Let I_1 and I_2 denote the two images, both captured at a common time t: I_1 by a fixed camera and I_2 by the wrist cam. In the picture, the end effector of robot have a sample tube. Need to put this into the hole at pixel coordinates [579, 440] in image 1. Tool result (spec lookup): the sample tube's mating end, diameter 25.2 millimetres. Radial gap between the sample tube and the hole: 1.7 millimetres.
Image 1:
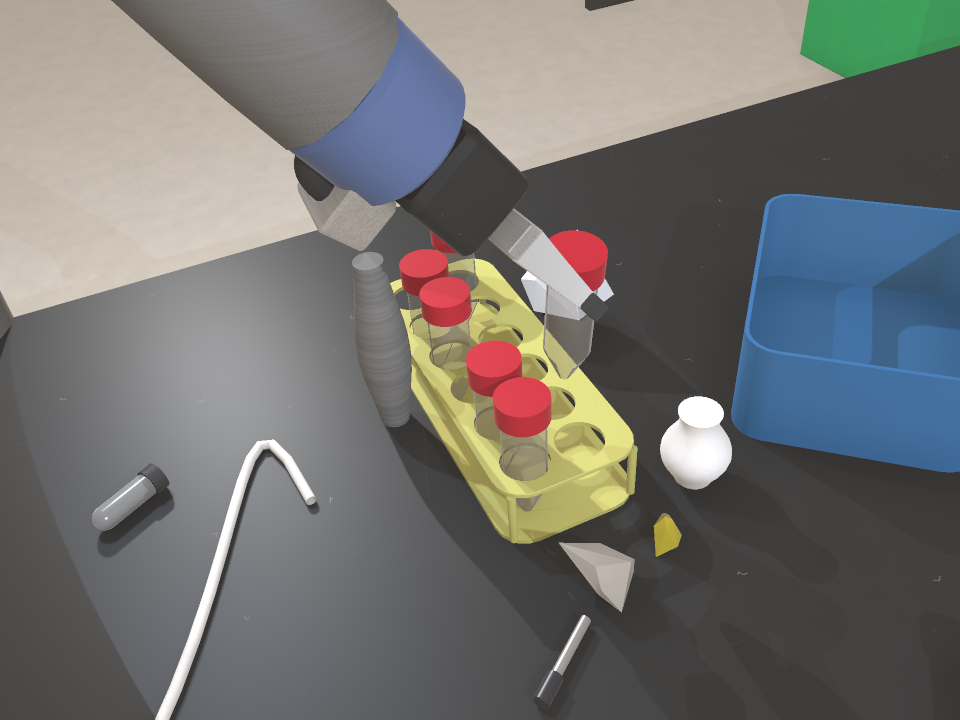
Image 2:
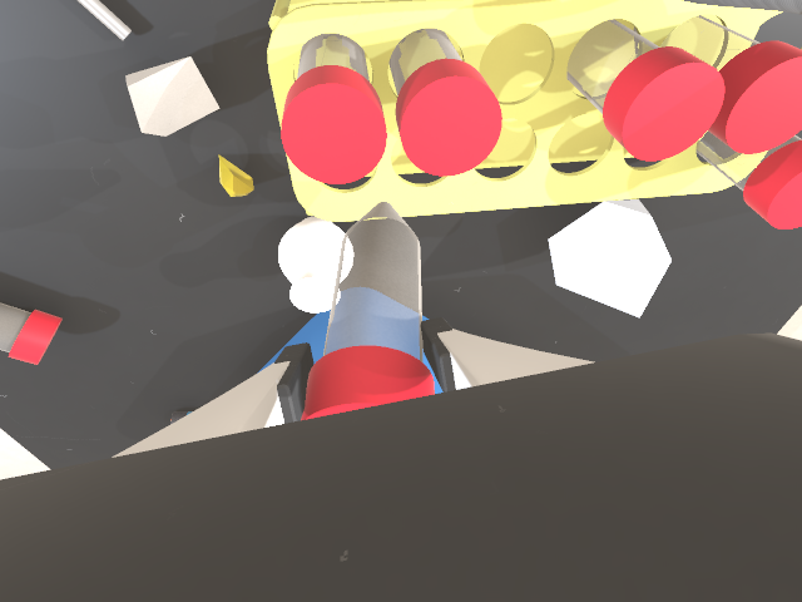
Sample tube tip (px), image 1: [564, 375]
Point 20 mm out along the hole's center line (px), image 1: [579, 414]
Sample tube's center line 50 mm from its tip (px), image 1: [570, 309]
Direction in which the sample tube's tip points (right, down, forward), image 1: [0.01, 0.67, 0.74]
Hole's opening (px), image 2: [343, 162]
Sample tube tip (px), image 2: [384, 209]
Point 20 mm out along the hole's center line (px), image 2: [344, 188]
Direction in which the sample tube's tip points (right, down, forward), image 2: [0.01, -0.71, 0.70]
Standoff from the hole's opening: 39.3 mm
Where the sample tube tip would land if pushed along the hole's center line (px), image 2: [376, 156]
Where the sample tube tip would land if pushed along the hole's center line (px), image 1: [564, 426]

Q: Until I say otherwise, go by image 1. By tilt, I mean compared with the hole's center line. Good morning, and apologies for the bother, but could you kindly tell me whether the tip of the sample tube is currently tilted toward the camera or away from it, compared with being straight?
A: Away

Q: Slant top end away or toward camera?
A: away

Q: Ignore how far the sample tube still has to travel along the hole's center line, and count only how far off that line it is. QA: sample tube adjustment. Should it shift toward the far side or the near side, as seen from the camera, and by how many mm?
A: Near side, 10.9 mm

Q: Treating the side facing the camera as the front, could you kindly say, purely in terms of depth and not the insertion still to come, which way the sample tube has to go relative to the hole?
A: Toward the front

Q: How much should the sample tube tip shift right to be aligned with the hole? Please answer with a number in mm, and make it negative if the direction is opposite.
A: 8.4

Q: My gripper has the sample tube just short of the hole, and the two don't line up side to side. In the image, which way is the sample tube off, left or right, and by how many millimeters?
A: Left, 8.4 mm

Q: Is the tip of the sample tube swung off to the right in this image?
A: No.

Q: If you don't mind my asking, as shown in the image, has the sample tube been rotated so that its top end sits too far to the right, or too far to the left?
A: Its top end sits 4° too far to the right.
